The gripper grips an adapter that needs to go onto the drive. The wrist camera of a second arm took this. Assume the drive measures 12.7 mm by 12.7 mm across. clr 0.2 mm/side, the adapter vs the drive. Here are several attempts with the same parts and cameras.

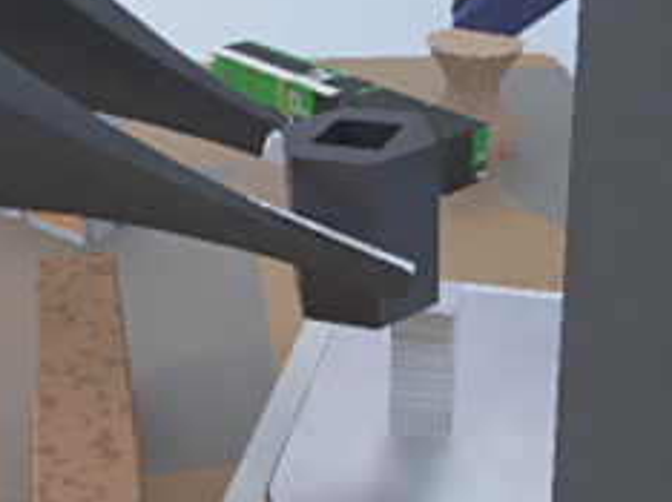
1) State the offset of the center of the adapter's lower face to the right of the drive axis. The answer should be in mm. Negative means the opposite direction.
-12.0
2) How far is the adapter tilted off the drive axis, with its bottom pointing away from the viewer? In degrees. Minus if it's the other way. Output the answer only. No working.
-1
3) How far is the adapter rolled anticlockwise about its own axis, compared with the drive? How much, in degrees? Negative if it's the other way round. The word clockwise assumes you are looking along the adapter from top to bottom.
-10
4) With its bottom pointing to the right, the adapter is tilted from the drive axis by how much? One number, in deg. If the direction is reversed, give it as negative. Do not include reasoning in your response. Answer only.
3
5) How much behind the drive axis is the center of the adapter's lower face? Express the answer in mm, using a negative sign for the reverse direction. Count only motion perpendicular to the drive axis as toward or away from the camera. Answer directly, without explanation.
-4.2
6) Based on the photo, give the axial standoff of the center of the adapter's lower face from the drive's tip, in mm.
2.6

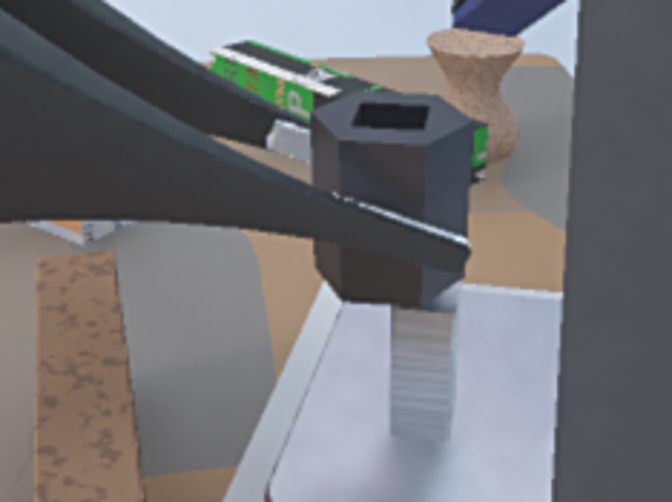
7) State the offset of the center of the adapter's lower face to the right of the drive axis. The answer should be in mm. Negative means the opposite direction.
-7.6
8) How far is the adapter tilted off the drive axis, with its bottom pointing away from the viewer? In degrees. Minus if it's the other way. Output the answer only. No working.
0
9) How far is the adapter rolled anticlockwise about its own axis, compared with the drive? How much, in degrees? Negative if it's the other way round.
3
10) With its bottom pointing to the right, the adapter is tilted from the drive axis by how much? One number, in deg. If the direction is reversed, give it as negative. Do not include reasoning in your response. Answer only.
0
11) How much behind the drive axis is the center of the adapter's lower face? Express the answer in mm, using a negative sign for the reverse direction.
1.0
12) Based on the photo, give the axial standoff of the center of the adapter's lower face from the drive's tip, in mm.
4.1

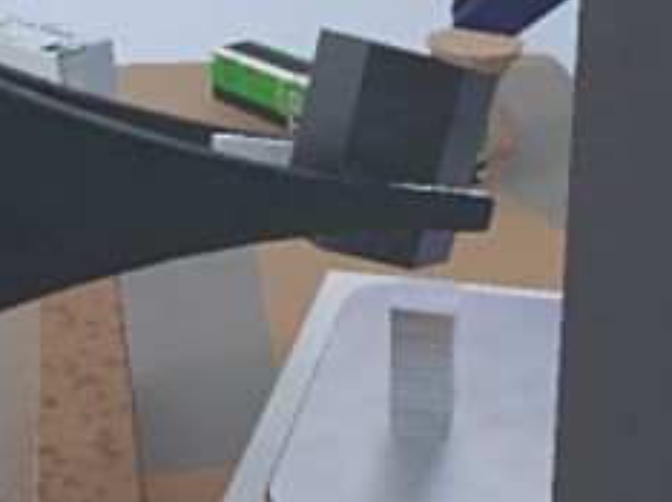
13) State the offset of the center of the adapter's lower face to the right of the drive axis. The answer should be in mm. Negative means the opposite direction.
-11.8
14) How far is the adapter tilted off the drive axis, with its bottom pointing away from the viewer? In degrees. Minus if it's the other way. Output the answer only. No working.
-16
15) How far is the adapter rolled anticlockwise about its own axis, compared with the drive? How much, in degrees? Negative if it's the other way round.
12
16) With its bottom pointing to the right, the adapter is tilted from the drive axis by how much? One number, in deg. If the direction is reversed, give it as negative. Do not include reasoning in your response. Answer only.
-13
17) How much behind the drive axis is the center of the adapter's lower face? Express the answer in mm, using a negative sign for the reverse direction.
-22.6
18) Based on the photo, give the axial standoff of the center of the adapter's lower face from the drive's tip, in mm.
22.8

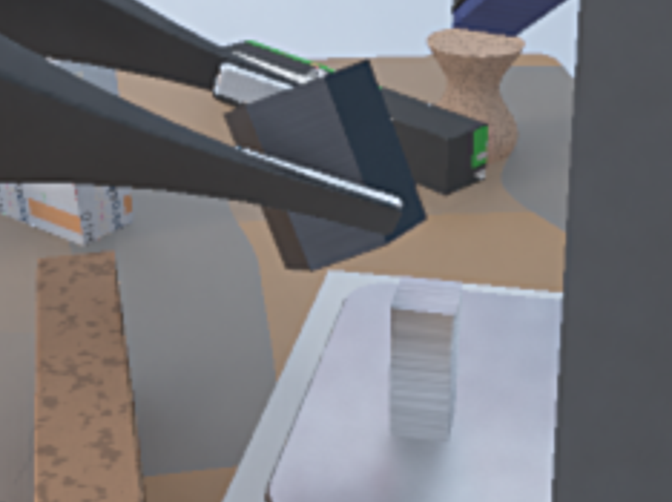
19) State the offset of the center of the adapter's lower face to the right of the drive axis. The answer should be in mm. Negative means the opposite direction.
-14.0
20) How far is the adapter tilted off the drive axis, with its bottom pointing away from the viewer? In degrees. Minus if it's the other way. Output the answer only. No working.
-17
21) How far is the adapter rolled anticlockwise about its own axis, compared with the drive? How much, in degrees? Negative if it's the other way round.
9
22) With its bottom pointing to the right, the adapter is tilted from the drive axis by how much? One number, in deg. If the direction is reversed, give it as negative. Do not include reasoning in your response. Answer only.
22
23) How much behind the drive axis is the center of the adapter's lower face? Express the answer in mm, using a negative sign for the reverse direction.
2.7
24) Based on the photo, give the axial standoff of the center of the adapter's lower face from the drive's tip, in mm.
9.2

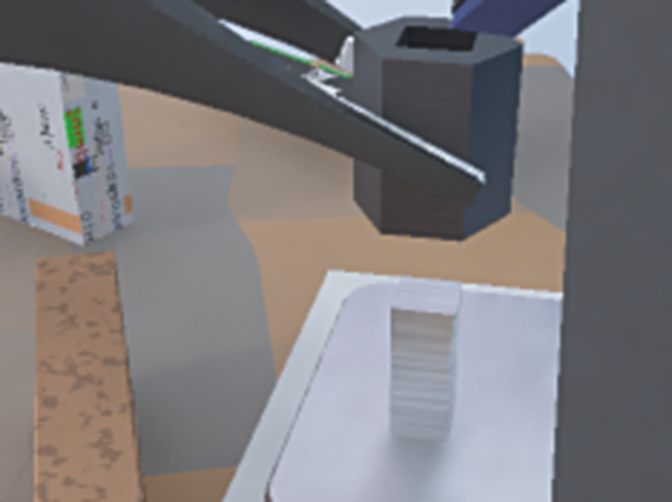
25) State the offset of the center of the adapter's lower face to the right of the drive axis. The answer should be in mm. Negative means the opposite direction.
0.0
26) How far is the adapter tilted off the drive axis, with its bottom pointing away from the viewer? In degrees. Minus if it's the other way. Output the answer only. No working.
0
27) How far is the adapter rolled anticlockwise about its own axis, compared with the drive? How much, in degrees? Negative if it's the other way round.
0
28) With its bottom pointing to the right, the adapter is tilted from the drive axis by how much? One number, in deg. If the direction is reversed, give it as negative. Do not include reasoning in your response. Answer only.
0
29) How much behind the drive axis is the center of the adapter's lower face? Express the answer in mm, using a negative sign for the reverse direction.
0.0
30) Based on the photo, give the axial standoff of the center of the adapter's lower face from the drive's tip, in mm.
18.7

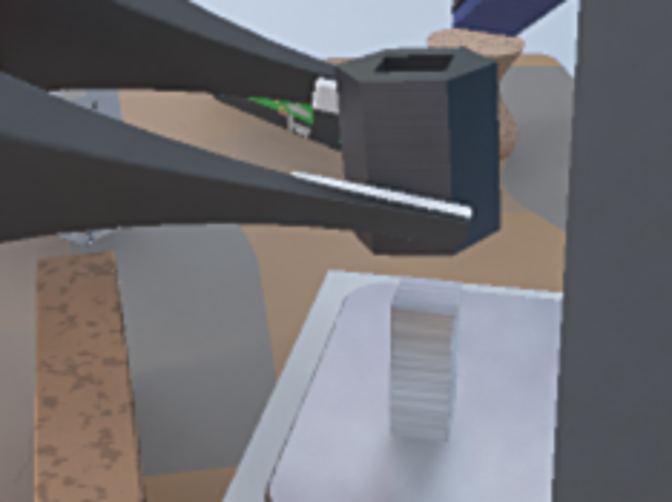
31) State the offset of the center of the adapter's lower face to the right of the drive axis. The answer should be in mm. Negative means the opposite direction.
-1.1
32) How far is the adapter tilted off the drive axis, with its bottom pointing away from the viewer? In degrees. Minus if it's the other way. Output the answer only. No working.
-5
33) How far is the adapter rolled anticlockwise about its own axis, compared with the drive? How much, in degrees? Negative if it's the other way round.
0
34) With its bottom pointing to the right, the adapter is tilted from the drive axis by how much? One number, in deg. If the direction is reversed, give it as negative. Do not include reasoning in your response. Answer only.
5
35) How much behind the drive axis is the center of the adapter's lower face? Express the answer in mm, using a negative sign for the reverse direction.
2.7
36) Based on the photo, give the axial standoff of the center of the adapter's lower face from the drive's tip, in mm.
12.7

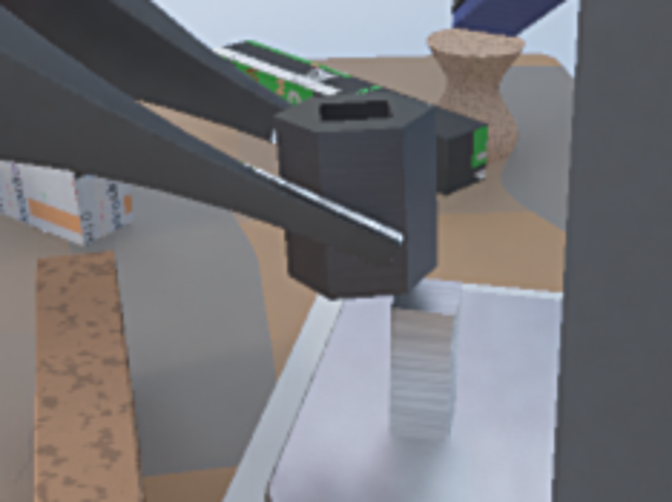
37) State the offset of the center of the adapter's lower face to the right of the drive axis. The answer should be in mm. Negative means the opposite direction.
-12.6
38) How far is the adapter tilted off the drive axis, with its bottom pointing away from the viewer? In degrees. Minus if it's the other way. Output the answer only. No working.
-5
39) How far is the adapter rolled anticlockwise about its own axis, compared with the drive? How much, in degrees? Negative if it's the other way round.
15
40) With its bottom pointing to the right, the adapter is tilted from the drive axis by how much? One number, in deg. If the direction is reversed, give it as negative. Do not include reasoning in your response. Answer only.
3
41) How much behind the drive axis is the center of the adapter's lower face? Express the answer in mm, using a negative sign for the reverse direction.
2.8
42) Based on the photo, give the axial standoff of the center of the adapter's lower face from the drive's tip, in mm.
3.4

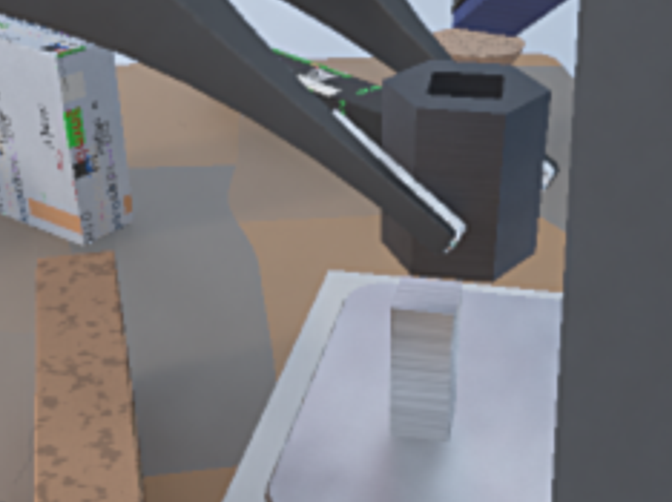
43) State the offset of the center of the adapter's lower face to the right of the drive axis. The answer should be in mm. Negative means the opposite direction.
5.3
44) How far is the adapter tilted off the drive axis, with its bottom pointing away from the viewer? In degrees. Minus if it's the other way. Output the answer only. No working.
0
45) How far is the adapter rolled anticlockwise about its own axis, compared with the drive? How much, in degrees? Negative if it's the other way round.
2
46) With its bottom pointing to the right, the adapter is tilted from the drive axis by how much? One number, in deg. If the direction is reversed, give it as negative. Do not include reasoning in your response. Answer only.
0
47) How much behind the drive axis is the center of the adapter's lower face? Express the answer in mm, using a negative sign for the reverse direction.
-0.6
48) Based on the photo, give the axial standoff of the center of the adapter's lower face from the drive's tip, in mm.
10.9
